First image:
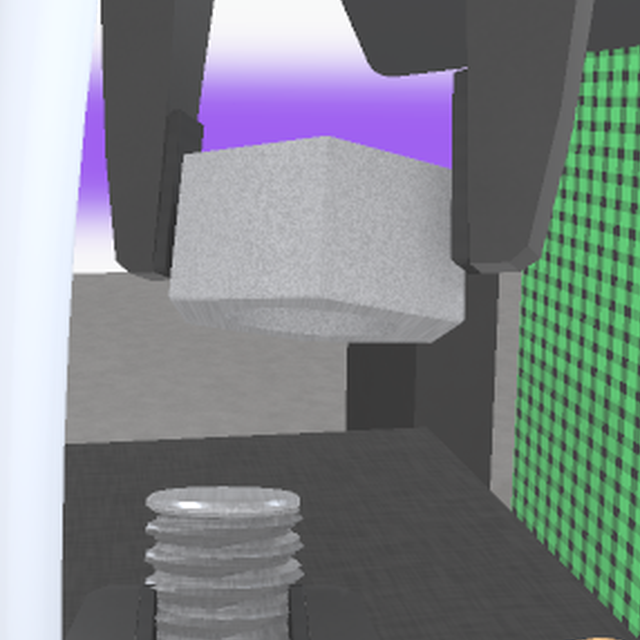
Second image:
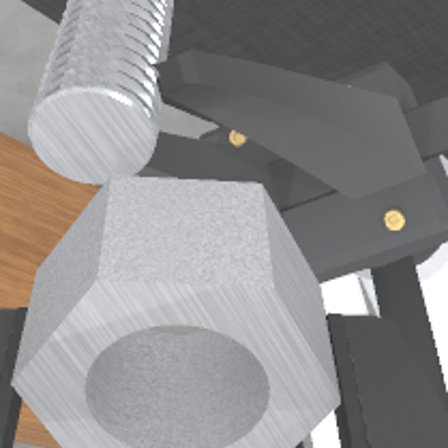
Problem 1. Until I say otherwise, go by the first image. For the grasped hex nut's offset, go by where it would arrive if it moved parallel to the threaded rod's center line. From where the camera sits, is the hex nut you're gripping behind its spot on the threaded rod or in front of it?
In front

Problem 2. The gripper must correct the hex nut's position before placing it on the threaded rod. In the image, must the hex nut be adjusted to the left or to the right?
To the left

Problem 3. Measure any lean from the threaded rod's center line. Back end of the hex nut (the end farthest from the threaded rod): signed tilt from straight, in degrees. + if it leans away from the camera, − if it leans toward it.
3.5°

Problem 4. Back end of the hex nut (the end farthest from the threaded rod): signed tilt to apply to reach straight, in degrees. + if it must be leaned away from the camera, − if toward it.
-3.5°

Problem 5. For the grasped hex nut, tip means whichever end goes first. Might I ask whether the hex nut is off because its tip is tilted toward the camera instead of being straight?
Yes

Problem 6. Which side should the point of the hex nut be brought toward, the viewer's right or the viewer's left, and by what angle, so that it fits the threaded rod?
The viewer's right, 4.8°

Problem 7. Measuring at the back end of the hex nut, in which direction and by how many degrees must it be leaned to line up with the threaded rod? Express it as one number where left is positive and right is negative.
+4.8°

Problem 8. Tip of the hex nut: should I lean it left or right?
Right.
